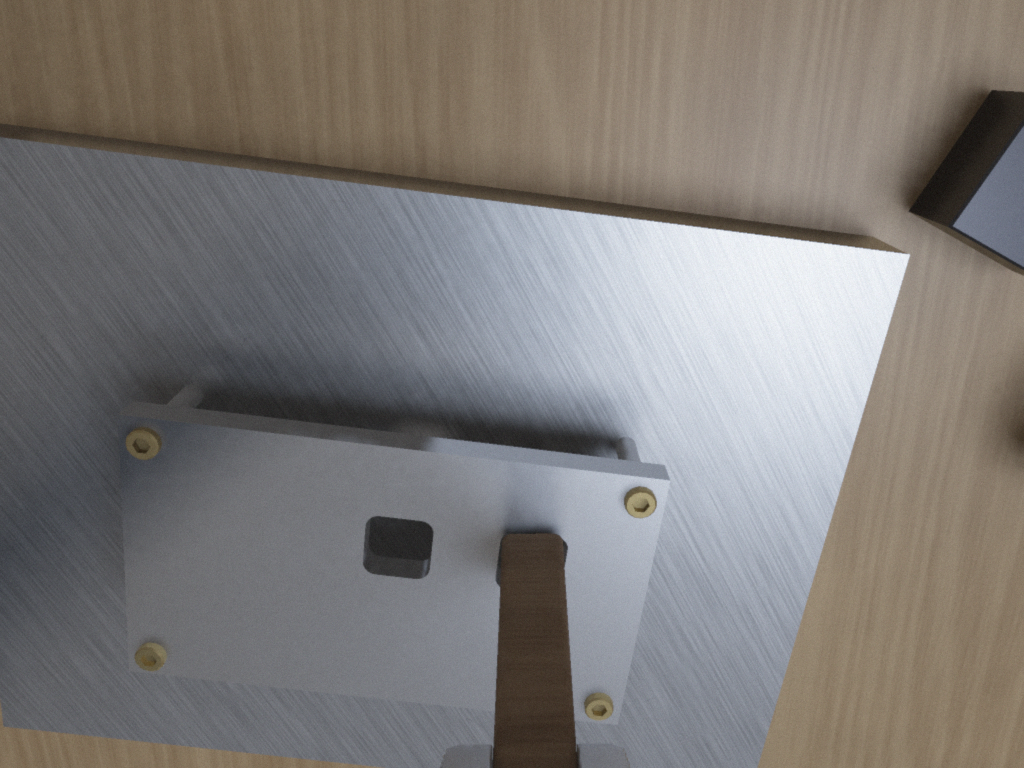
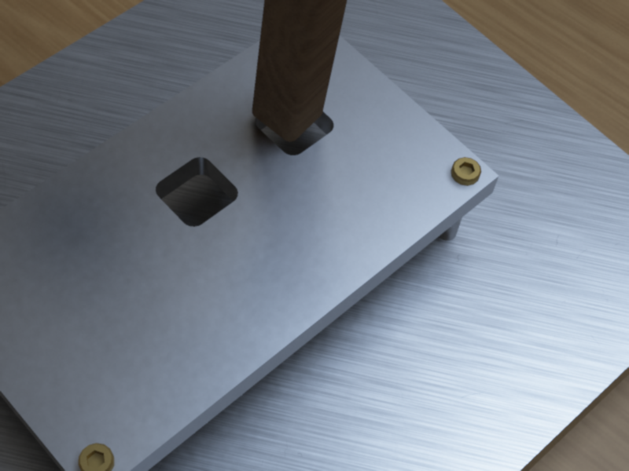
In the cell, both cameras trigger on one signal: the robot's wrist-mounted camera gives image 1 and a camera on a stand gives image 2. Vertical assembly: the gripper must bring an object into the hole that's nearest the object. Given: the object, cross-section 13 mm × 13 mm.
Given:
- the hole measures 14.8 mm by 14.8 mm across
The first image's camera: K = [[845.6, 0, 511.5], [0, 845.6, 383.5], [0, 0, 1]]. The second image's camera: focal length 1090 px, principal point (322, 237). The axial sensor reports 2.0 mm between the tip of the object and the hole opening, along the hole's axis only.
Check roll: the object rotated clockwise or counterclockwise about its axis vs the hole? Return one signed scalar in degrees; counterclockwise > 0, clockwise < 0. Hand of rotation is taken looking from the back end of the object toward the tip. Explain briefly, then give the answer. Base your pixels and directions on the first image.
Across its tip, its midline runs from (502, 558) to (562, 558)
Matched to the hole, that would run from (502, 555) to (562, 561)
So it's rolled about 8° counterclockwise
Final answer: 8
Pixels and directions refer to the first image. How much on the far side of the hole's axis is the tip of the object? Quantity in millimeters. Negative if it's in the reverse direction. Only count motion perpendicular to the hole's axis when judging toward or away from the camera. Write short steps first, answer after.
The first image: tip at (532, 558), hole at (531, 563)
The second image: tip at (287, 111), hole at (294, 122)
Let g be the gap along the axis, d the offset away from the first image's camera, and s the offset to the right in the first image
s ≈ 0.3 mm
In the first image it looks -1.0 mm out along the axis: 0.54 g + 0.84 d = -1.0
In the second image it looks 2.6 mm out along the axis: 0.58 g - 0.49 d + 0.65 s = 2.6
Solving: g = 2.0 mm, d = -2.5 mm
Final answer: -2.5
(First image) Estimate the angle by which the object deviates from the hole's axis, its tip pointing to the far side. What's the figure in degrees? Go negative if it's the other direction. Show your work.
If it were straight, the object would be seen about 32° from end-on
It's seen about 37° from end-on
Its back end leans 37 - 32 = 5° to the far side, so its tip points to the near side
Final answer: -5
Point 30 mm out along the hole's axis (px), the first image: (532, 652)
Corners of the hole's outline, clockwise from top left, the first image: (501, 530), (569, 538), (559, 595), (493, 588)
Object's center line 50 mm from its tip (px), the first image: (534, 747)
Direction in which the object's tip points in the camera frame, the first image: [0.02, -0.43, 0.90]
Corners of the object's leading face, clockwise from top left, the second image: (248, 111), (284, 78), (326, 110), (290, 144)
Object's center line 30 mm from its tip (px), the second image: (300, 32)
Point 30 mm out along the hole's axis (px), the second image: (299, 39)
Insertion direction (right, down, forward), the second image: [-0.06, 0.50, 0.87]
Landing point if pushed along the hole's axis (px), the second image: (287, 116)
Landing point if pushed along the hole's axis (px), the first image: (532, 553)
